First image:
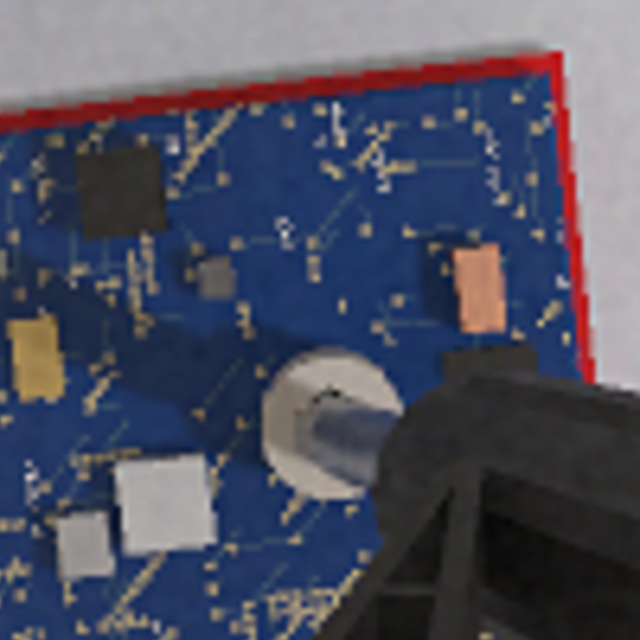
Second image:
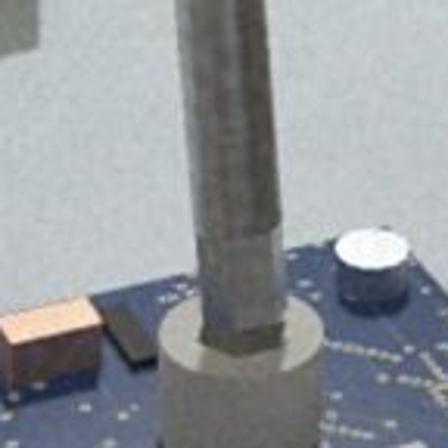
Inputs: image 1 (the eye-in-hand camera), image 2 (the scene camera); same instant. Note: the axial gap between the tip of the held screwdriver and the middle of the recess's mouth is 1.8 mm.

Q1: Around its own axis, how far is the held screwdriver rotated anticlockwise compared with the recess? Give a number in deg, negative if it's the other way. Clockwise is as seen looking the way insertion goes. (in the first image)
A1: -5.9
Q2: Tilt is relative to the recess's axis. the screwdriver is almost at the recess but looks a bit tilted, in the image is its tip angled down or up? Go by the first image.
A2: its tip is angled down.
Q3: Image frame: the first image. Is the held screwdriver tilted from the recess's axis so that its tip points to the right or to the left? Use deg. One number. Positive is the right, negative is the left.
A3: -12.1
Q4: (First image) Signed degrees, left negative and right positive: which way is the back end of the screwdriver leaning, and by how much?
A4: +12.1°
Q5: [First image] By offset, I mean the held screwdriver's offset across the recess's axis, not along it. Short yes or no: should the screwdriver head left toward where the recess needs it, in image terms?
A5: No
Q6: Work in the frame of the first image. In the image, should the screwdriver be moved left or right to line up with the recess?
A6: Right
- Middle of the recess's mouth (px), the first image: (333, 429)
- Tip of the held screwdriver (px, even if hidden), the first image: (327, 432)
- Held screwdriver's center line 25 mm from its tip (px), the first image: (386, 454)
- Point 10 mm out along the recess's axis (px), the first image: (336, 440)
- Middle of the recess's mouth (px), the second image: (241, 331)
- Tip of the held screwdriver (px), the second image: (246, 319)
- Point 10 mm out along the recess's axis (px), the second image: (243, 244)
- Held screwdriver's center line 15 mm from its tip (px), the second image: (234, 174)
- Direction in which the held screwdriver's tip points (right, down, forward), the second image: [0.04, 0.97, 0.24]
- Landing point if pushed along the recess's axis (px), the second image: (245, 335)
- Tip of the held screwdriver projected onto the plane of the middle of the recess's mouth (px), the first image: (326, 430)
